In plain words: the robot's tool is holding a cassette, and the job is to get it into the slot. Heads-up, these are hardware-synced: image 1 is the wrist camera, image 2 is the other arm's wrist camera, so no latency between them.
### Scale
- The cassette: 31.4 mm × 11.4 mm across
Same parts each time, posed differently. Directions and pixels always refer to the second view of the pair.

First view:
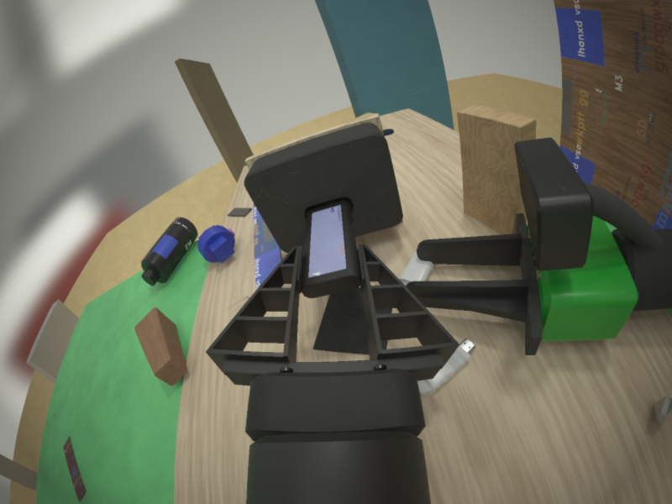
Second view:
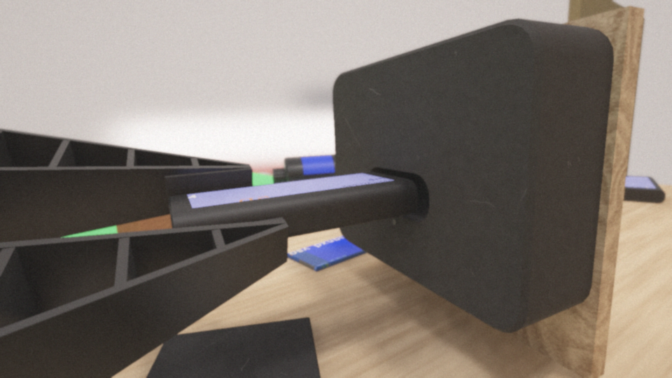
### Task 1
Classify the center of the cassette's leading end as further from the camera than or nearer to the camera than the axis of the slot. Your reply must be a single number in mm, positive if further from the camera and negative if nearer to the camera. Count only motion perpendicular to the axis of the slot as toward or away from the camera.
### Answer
-1
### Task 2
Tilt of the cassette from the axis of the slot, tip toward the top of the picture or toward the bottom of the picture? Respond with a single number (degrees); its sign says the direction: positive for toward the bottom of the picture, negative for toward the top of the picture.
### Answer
-0.2
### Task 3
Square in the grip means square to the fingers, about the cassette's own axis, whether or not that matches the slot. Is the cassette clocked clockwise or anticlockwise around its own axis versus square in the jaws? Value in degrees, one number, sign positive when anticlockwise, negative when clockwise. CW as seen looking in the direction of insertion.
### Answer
17.4
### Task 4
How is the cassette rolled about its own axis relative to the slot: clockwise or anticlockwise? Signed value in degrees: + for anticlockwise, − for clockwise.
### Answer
0.0
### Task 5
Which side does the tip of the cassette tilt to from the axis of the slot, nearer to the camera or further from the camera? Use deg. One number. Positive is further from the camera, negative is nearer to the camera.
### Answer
-0.1
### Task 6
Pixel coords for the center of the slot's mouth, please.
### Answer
(394, 192)
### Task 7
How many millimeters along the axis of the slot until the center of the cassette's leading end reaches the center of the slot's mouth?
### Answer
2 mm

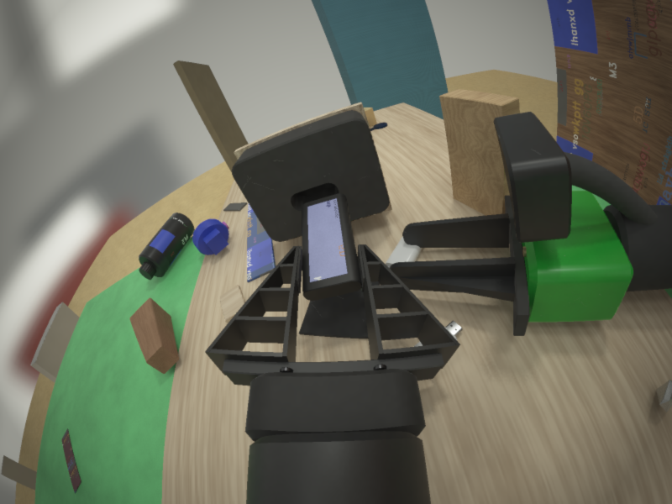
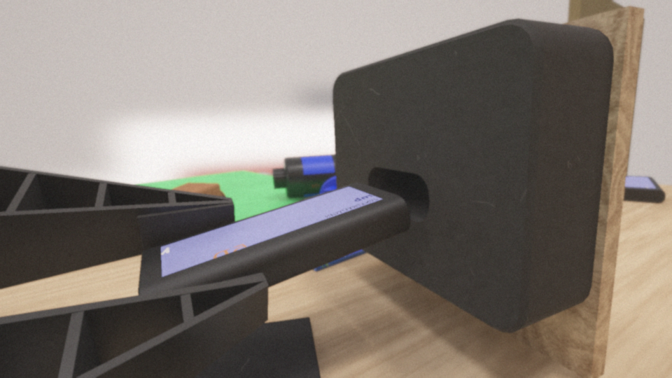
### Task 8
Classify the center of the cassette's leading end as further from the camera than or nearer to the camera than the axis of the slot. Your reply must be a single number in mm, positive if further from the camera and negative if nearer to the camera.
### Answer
-6
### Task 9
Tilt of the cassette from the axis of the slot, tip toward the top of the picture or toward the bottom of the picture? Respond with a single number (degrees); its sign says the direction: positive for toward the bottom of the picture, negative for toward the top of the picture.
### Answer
-9.1
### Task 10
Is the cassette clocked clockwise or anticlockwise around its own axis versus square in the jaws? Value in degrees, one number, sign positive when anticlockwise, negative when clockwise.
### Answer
16.2
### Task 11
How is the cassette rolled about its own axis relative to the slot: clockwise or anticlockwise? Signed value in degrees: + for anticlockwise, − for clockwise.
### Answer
-2.1
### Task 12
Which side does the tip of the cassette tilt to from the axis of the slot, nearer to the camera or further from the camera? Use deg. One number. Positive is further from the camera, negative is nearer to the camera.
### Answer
-2.3
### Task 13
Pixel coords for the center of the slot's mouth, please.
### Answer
(394, 192)
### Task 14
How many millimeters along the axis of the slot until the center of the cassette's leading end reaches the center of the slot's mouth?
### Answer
11 mm

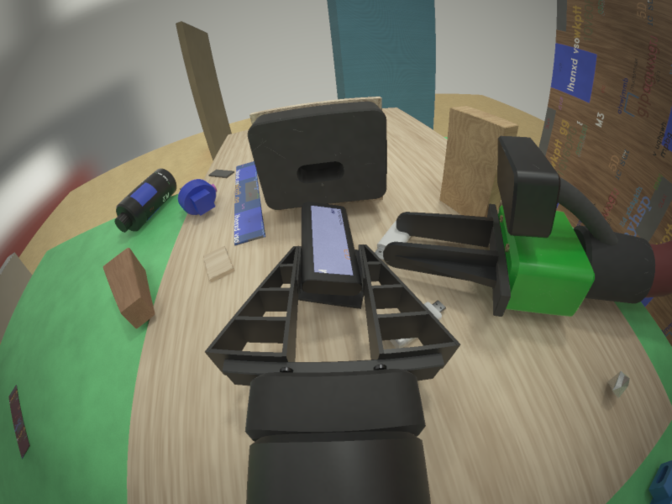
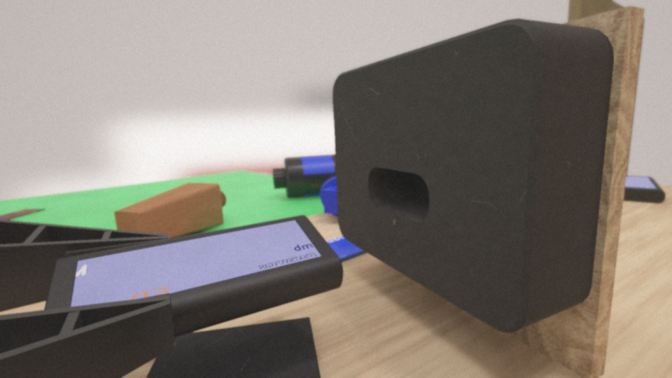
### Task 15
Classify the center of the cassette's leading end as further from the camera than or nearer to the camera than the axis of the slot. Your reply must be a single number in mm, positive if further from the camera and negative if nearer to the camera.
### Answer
4
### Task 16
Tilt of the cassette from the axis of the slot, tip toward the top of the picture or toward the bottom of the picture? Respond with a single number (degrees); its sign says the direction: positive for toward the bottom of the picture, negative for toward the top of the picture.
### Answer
-1.1
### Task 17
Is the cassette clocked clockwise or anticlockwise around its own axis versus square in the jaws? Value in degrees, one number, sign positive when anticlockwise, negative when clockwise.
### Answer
-13.1
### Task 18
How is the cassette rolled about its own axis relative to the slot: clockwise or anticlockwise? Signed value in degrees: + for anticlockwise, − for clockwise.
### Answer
-18.3
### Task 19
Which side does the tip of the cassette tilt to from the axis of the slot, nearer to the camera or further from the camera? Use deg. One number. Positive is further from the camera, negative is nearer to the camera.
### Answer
2.0
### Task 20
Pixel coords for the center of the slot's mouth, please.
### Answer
(394, 192)
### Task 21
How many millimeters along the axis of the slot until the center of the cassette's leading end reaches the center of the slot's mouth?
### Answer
30 mm
